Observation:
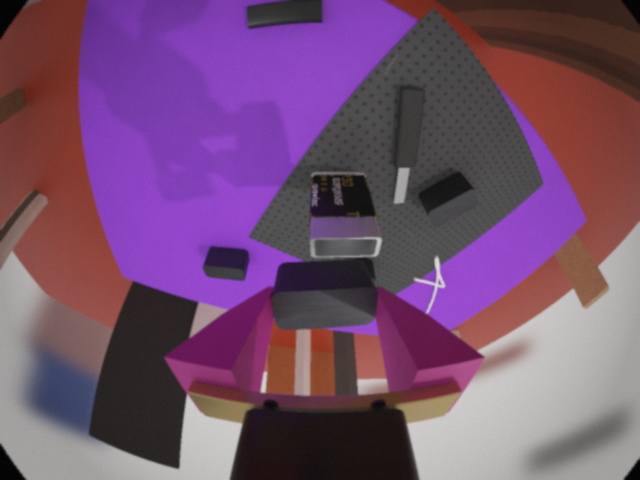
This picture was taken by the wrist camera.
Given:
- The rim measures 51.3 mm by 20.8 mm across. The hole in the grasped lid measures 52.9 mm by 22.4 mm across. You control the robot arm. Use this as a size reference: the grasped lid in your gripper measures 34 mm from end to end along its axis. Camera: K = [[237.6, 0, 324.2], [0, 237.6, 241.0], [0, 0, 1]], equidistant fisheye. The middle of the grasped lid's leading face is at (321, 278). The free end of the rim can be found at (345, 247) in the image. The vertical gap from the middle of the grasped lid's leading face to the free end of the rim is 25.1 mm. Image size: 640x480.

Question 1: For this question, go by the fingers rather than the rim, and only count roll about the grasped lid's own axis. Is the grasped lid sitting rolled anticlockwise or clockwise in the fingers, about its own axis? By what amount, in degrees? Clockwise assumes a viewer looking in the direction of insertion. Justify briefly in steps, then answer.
Across its leading end, its midline runs from (278, 280) to (364, 276)
Square in the fingers, that would run from (278, 279) to (364, 276)
So it's rolled about 1° anticlockwise
Final answer: 1 deg anticlockwise

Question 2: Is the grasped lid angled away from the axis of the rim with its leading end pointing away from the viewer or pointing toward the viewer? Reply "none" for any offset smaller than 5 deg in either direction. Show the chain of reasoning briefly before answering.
If it were straight, the grasped lid would be seen about 55° from end-on
It's seen about 32° from end-on
Its rear end leans 55 - 32 = 23° toward the viewer, so its leading end points away from the viewer
Final answer: Away

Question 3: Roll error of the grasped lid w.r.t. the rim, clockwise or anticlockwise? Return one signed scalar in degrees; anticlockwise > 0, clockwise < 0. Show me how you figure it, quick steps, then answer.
Across its leading end, its midline runs from (278, 280) to (364, 276)
Matched to the rim, that would run from (278, 280) to (364, 275)
So it's rolled about 0°
Final answer: 0

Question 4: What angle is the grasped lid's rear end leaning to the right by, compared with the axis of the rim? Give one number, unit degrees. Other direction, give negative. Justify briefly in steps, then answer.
Leading end at (321, 278)
30 mm back along its center line: (325, 306)
If it were straight, that would be at (322, 319)
The difference has a component of 4.6 px to the right
At about 1.74 px/mm, that's 4.6 / 1.74 = 2.6 mm
Its rear end leans asin(2.6 / 30) = 5° that way, so its leading end points to the left
Final answer: 5

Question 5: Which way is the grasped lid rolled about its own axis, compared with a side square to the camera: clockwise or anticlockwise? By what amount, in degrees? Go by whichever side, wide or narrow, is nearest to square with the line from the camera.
5 deg clockwise

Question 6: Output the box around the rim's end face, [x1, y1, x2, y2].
[309, 237, 382, 257]

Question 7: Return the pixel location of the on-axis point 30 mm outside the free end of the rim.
(349, 282)

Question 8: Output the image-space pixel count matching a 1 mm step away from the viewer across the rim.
0.9

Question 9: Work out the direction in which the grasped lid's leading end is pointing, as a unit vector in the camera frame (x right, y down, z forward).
[-0.08, -0.38, 0.92]

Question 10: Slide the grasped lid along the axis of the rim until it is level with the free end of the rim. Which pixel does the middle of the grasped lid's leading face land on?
(321, 250)

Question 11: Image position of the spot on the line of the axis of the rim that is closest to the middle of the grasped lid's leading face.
(348, 276)
